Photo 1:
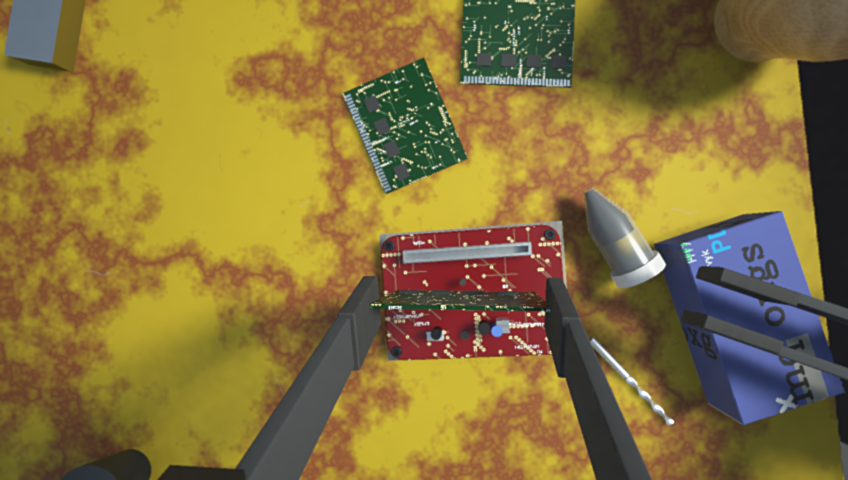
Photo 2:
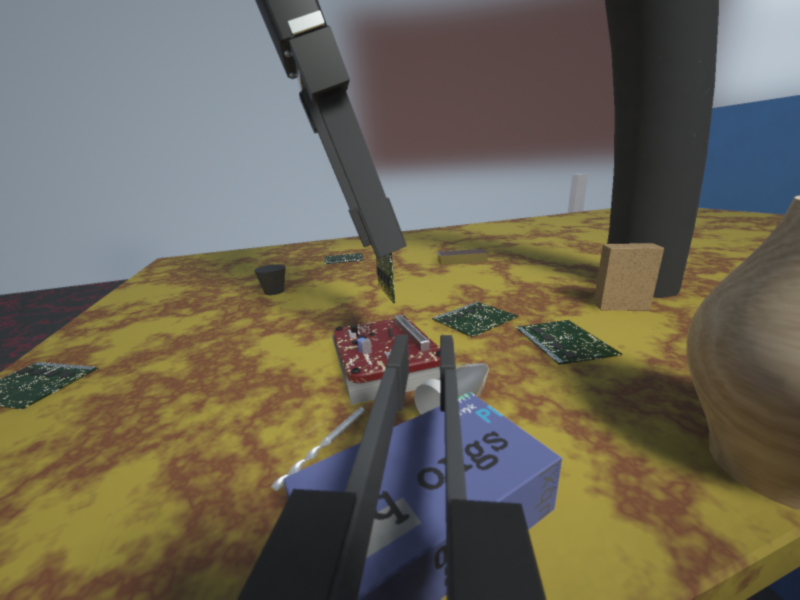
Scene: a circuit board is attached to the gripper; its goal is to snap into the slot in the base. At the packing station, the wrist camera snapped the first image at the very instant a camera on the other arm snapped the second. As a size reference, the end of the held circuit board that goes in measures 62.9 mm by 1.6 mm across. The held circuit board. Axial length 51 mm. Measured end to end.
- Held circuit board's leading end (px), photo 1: (464, 292)
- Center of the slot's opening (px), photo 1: (466, 252)
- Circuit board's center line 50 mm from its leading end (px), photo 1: (458, 307)
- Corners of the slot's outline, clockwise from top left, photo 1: (405, 253), (528, 245), (528, 252), (405, 260)
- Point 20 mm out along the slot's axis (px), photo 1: (464, 254)
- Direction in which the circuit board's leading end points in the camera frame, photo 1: [0.13, 0.02, 0.99]
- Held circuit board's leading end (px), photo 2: (385, 293)
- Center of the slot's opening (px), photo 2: (409, 326)
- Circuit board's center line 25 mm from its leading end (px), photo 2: (383, 260)
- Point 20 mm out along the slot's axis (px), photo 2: (408, 302)
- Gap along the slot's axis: 30.1 mm
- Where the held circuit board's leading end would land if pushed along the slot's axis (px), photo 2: (389, 330)
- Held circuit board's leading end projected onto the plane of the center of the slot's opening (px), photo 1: (467, 285)
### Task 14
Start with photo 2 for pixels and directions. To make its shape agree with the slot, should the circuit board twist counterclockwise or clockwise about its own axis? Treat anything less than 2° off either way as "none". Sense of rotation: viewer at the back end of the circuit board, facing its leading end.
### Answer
Counterclockwise
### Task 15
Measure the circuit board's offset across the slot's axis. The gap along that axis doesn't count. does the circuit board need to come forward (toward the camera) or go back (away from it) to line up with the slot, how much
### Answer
back, 3.8 mm
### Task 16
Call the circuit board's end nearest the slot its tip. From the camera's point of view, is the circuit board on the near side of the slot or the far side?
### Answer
The near side.
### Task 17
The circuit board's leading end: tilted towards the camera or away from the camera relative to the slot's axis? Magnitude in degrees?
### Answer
Towards, 0.6°
